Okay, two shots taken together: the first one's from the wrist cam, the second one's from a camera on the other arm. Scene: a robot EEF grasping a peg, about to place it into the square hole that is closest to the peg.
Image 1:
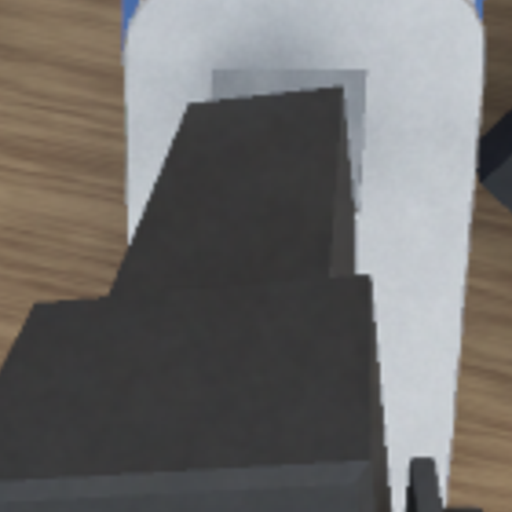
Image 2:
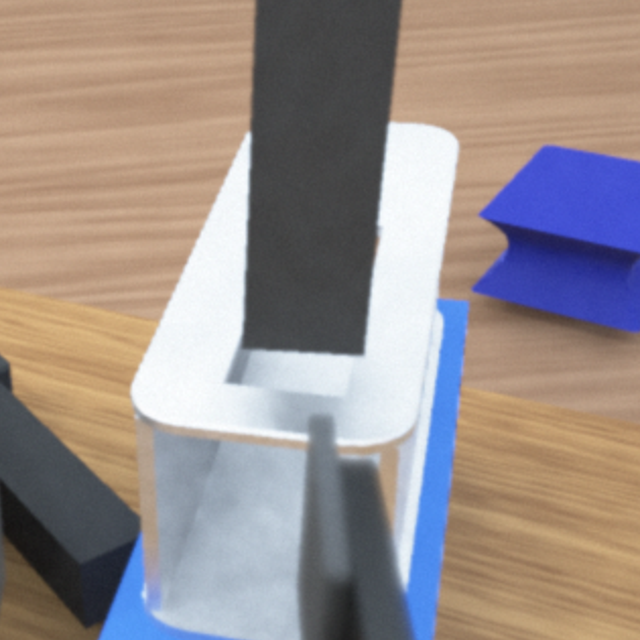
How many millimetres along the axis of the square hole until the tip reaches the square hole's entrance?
7.5 mm

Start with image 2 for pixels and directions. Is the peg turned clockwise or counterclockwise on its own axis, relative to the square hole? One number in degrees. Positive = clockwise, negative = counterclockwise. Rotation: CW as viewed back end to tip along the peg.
-7

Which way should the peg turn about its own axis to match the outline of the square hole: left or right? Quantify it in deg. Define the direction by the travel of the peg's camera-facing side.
Left, 7°

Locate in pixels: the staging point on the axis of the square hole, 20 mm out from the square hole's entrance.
[294, 256]

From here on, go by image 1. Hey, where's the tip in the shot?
[273, 168]

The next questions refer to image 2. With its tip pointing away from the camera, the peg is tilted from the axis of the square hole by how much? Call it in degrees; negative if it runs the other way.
3

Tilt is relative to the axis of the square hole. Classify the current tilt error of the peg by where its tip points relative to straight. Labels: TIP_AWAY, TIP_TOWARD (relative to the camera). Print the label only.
TIP_AWAY

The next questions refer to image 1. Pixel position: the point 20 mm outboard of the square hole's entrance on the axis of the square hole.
[285, 196]

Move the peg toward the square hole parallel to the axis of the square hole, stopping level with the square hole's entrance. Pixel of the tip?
[273, 149]

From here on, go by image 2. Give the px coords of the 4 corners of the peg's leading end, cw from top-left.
[248, 283], [363, 289], [364, 357], [241, 349]

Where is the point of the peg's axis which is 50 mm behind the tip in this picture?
[323, 43]

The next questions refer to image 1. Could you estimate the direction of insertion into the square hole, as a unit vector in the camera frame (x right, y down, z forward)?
[0.13, -0.46, 0.88]

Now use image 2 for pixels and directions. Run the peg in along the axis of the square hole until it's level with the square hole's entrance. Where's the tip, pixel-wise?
[303, 355]

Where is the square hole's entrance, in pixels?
[292, 357]

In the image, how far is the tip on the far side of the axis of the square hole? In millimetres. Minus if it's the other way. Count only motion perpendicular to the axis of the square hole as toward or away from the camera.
0.7

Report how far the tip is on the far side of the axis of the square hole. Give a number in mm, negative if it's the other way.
0.7

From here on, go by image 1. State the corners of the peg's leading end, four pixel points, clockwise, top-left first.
[188, 103], [343, 85], [356, 233], [207, 246]

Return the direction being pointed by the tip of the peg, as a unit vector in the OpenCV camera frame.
[0.18, -0.42, 0.89]

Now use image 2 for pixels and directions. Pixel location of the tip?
[304, 318]

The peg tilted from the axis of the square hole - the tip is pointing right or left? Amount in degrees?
Left, 2°

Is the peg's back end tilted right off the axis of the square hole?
Yes

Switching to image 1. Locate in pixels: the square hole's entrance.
[286, 142]

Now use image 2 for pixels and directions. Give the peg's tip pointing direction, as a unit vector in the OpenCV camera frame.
[0.06, 0.82, 0.58]
